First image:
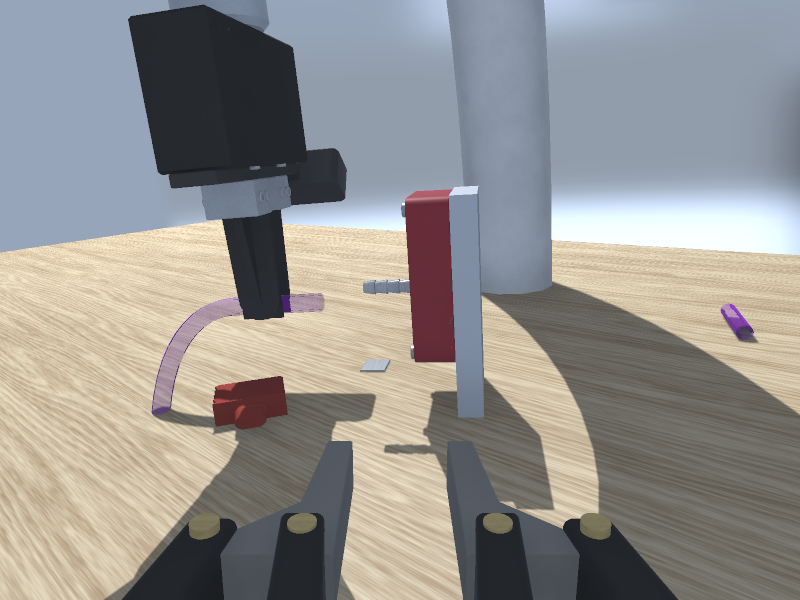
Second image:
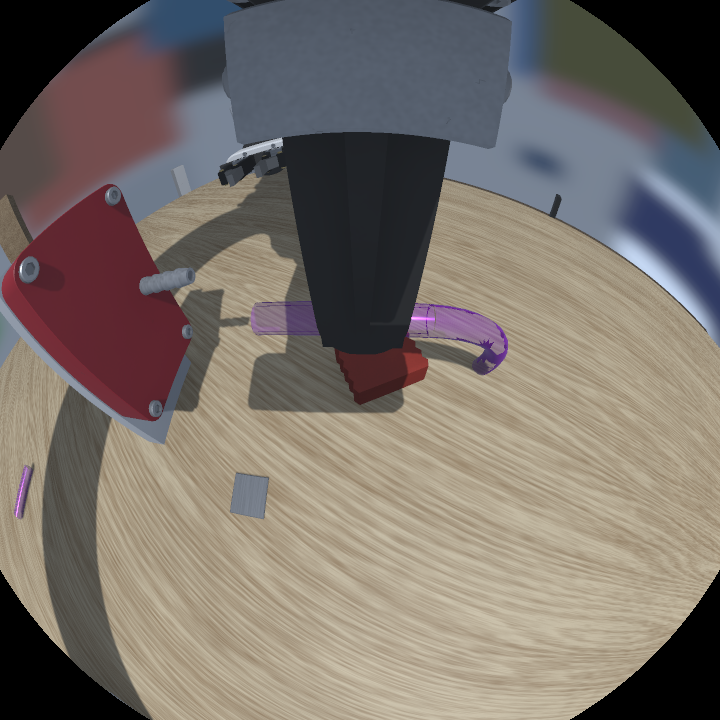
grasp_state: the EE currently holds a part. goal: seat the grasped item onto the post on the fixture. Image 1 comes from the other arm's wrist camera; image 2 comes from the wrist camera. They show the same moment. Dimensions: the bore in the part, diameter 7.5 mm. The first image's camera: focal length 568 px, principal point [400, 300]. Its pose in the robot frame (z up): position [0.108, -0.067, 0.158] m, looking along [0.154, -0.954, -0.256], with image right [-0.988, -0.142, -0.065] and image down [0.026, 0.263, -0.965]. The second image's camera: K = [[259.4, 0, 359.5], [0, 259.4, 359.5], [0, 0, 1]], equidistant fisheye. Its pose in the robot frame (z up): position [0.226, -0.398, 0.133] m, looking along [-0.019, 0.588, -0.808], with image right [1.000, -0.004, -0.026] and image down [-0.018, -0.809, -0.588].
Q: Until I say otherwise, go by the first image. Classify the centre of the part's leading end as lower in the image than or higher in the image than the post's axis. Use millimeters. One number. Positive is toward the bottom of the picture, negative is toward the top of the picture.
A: 6.9

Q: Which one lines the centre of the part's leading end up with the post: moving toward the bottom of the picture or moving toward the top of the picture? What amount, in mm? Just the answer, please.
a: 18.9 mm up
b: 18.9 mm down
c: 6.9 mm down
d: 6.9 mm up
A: d

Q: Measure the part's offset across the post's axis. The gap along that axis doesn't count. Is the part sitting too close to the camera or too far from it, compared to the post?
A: Too far

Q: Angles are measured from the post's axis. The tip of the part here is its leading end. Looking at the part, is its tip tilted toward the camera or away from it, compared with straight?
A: toward

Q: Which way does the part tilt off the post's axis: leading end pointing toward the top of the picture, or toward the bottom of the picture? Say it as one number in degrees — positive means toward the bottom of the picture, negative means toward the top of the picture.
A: -1

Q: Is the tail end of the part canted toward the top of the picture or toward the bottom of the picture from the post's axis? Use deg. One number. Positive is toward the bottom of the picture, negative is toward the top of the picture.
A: 1
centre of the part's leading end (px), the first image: [321, 302]
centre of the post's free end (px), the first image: [364, 287]
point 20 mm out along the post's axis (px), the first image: [324, 288]
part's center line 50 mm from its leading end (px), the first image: [233, 306]
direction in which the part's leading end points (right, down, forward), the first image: [0.98, -0.05, -0.19]
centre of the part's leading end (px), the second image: [256, 318]
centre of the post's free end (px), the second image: [190, 275]
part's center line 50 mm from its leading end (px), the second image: [429, 320]
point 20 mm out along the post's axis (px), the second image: [240, 267]
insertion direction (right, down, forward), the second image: [-1.00, 0.02, 0.02]
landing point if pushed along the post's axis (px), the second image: [188, 324]
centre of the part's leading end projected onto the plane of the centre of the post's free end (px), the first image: [370, 300]
